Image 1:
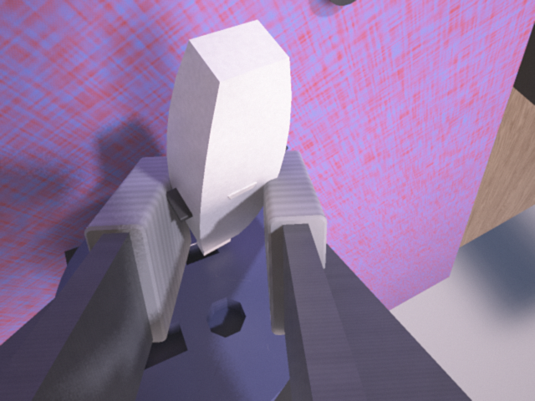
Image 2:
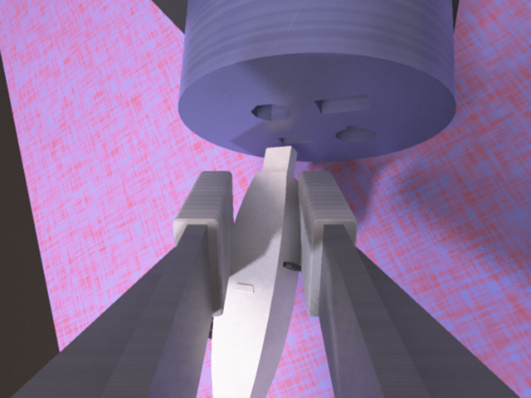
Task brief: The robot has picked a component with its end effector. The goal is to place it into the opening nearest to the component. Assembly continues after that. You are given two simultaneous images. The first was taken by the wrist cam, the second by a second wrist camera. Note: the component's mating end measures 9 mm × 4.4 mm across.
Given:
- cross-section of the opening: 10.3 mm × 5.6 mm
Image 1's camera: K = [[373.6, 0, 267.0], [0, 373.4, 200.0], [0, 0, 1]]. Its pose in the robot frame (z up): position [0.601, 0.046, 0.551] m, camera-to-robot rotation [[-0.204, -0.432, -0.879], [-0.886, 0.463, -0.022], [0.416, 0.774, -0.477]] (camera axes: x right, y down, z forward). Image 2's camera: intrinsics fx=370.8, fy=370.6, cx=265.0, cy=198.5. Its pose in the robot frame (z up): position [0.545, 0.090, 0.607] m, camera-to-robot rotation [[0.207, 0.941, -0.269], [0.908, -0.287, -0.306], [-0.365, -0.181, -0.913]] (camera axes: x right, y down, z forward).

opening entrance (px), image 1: (199, 250)
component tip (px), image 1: (213, 242)
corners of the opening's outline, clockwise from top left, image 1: (180, 249), (212, 237), (219, 252), (186, 264)
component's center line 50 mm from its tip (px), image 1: (226, 148)
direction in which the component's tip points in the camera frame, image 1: [-0.17, 0.45, 0.88]
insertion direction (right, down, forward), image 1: [-0.05, 0.54, 0.84]
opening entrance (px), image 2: (296, 140)
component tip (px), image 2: (281, 149)
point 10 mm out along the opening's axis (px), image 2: (294, 170)
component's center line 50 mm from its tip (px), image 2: (253, 312)
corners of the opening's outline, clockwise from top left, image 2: (277, 138), (309, 135), (314, 141), (283, 144)
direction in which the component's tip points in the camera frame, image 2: [0.17, -0.95, 0.28]
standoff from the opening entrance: 3 mm
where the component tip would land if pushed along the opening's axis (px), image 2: (282, 140)
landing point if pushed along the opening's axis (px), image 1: (214, 247)
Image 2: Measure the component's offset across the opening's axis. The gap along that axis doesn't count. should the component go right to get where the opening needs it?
yes
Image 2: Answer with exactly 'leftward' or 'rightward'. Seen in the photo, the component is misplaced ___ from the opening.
leftward
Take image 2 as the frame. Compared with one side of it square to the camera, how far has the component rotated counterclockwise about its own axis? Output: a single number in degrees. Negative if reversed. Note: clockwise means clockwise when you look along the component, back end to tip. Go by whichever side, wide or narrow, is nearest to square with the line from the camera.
32
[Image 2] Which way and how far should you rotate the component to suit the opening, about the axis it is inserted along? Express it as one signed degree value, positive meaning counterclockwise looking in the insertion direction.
-10°
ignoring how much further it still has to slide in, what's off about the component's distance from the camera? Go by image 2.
it's too far
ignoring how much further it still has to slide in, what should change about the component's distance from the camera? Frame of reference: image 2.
make it closer
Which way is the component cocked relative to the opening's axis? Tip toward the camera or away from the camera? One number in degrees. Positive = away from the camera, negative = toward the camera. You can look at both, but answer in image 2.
7
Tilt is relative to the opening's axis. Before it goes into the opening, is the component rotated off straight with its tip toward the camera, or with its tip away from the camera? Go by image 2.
It's rotated with its tip away from the camera.
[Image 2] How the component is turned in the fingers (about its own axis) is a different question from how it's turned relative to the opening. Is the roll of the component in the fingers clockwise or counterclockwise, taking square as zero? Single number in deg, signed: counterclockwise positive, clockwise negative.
30
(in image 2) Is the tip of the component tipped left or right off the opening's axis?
right
